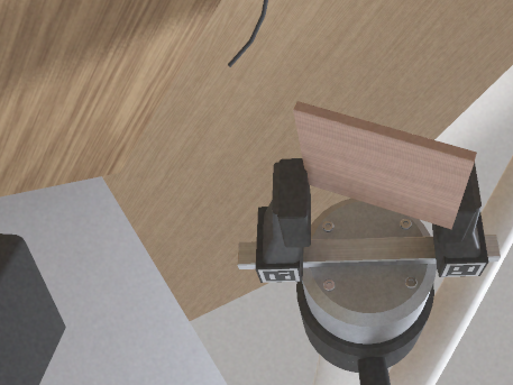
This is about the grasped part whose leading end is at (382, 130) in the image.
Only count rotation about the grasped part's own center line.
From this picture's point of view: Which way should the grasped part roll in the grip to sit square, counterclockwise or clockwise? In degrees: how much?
22° counterclockwise
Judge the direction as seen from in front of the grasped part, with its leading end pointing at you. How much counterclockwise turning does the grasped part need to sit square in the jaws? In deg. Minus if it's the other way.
22
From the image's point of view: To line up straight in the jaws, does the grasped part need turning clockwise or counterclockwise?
Counterclockwise
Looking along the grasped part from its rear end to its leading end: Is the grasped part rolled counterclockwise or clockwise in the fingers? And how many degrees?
22° counterclockwise
